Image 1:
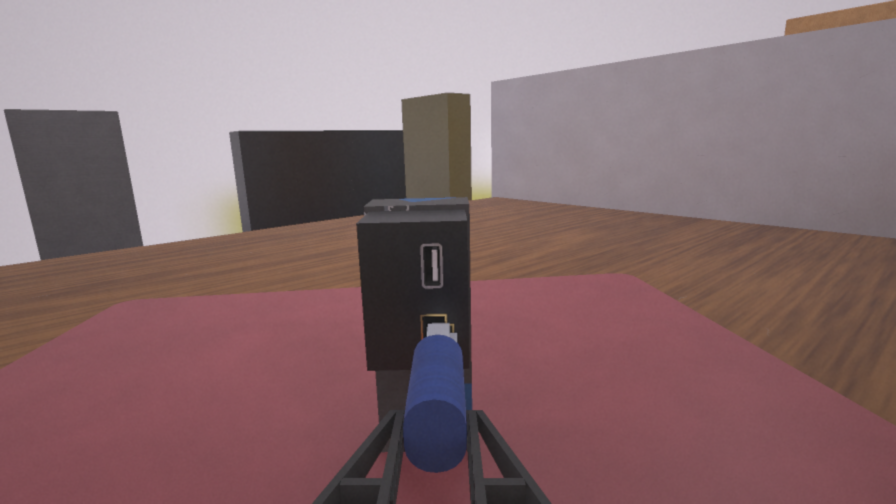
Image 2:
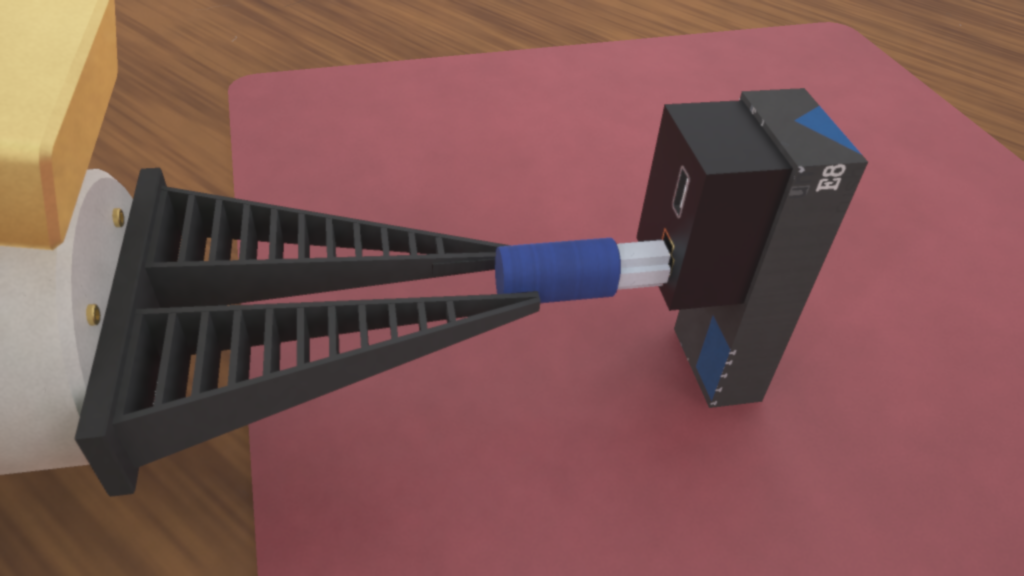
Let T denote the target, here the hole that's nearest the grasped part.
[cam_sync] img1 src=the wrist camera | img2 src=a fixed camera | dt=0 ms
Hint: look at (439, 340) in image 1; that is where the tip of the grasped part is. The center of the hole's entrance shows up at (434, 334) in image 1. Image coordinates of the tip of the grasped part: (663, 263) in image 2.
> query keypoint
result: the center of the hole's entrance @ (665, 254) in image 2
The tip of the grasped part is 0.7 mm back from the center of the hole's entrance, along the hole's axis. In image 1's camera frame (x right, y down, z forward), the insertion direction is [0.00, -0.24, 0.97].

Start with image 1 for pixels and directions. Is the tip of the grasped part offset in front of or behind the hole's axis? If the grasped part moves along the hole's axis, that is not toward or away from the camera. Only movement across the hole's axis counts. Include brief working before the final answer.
Image 1: leading end at (439, 340), hole at (434, 334)
Image 2: leading end at (663, 263), hole at (665, 254)
Let g be the gap along the axis, d the offset away from image 1's camera, and s the offset to the right in image 1
s ≈ 1.7 mm
In image 1 it looks 1.9 mm out along the axis: 0.41 g + 0.91 d - 0.01 s = 1.9
In image 2 it looks 0.7 mm out along the axis: 0.94 g + 0.26 d - 0.24 s = 0.7
Solving: g = 0.7 mm, d = 1.8 mm
Final answer: Behind
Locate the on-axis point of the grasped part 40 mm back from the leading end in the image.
(436, 415)
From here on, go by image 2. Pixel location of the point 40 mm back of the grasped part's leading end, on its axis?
(526, 274)
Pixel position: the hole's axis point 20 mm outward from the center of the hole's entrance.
(597, 259)
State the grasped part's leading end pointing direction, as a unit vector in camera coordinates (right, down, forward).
[0.98, -0.09, 0.17]
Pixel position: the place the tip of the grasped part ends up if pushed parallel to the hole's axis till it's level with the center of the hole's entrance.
(665, 262)
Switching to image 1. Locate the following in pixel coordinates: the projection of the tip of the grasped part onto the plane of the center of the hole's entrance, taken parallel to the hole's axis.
(439, 339)
